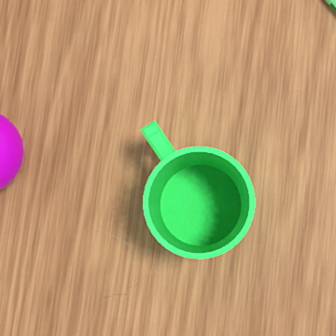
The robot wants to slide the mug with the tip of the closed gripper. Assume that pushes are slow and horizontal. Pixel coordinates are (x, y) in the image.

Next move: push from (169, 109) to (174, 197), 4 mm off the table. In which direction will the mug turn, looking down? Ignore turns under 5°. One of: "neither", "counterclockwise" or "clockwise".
counterclockwise

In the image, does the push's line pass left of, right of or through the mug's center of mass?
Left of it

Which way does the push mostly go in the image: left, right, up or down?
down
